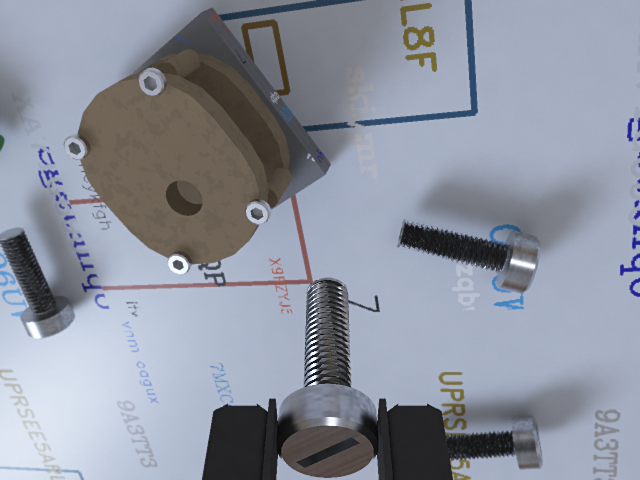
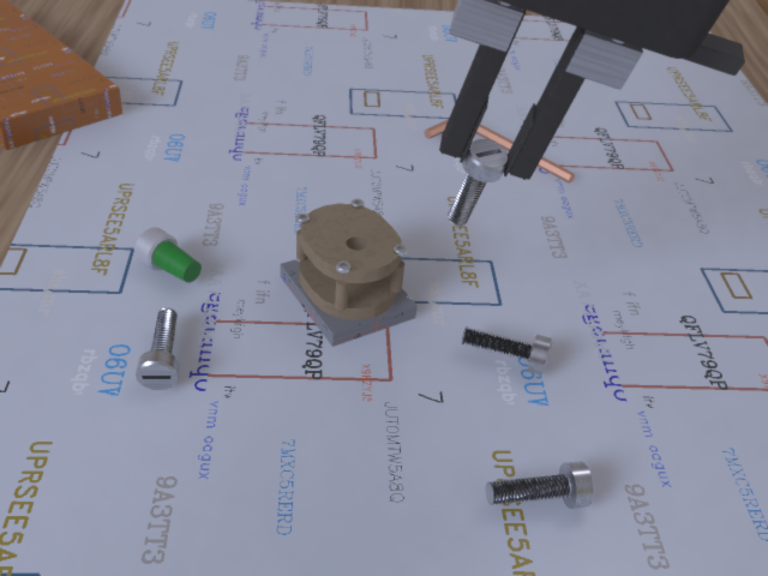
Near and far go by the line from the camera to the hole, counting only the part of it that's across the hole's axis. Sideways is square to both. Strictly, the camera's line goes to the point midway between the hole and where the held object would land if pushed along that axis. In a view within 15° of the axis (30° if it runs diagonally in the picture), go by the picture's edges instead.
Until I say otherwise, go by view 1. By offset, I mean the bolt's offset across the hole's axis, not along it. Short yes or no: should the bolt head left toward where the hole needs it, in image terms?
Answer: Yes

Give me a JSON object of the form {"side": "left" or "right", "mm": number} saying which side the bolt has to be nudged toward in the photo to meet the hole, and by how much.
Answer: {"side": "left", "mm": 35.0}

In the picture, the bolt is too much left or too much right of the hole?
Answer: Too much right

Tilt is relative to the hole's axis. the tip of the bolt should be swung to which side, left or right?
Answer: right

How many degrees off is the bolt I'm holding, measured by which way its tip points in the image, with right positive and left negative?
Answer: -15°

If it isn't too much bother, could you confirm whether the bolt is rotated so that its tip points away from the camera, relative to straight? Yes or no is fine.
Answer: No
